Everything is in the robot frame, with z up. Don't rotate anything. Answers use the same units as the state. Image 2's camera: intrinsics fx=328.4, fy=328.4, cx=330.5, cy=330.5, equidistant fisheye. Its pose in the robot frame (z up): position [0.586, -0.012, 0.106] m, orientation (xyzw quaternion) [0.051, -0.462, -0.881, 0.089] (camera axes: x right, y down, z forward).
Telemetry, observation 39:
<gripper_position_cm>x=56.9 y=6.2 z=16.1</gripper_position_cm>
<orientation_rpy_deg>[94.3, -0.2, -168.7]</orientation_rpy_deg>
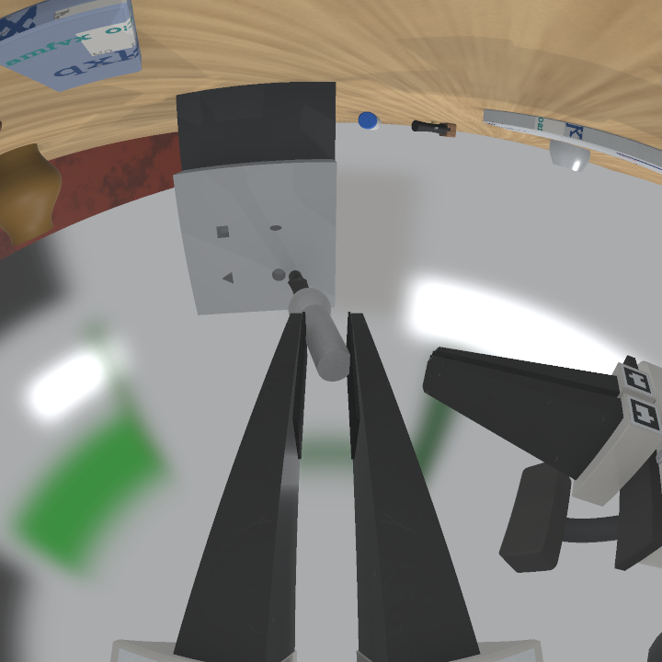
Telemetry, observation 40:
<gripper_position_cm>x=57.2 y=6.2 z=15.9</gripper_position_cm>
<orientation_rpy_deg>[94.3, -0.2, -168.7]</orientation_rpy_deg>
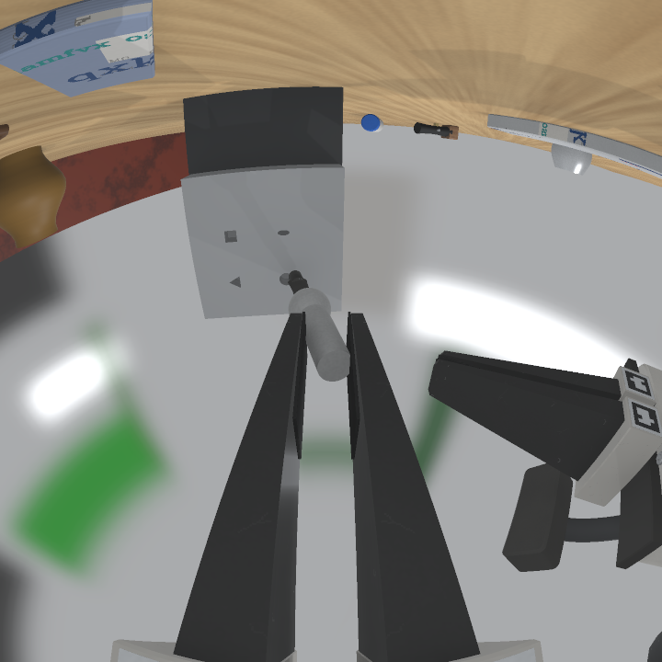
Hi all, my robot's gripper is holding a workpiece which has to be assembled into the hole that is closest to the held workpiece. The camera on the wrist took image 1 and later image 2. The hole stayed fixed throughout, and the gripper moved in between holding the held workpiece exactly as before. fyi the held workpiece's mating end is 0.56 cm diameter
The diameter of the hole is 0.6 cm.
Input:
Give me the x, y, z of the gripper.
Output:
x=57.2 y=6.2 z=15.9

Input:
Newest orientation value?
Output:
[94.3, -0.2, -168.7]
